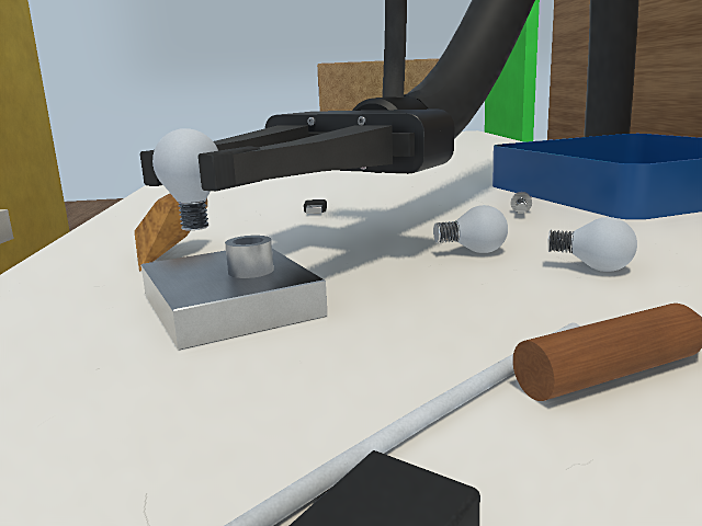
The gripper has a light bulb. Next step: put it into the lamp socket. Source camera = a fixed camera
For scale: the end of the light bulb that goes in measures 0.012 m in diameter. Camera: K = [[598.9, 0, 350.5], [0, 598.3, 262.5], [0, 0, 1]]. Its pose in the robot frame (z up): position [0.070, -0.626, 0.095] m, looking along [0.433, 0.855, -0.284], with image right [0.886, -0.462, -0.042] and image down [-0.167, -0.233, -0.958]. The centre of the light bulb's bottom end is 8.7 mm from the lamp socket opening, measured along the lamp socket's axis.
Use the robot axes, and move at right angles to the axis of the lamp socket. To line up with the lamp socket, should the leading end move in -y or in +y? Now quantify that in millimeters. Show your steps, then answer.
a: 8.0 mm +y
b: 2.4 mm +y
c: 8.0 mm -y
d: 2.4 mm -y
Move right ≈ 21.9 mm, along [0.97, -0.25, 0.00]
Move away from the camera ≈ 3.2 mm, along [0.25, 0.97, 0.00]
y: 21.9 × -0.25 + 3.2 × 0.97 = -2.4 mm
Answer: d
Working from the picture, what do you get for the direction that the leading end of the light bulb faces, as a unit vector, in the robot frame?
[0.00, 0.00, -1.00]
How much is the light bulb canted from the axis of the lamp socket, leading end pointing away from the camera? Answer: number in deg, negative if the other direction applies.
0
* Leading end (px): x=195, y=227
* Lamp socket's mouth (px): x=248, y=240
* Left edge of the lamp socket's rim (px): x=232, y=242
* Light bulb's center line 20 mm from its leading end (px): x=189, y=181
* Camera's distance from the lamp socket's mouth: 27.0 cm
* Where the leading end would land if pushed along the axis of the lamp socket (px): x=197, y=247
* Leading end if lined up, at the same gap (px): x=246, y=221
